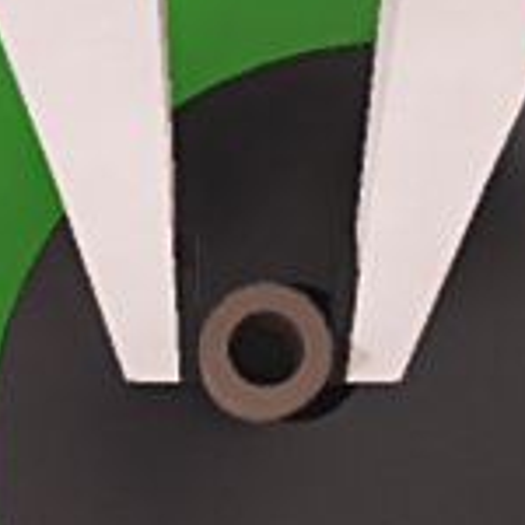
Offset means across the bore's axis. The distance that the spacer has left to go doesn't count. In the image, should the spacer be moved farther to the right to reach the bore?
Yes

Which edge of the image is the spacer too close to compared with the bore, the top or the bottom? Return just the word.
bottom

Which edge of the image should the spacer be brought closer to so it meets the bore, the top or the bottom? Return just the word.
top

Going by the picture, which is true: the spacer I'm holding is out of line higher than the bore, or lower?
lower

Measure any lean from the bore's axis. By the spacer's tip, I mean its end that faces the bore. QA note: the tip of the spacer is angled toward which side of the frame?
Right

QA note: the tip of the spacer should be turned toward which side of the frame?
Left

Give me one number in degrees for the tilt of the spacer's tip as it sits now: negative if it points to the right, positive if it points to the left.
-2°
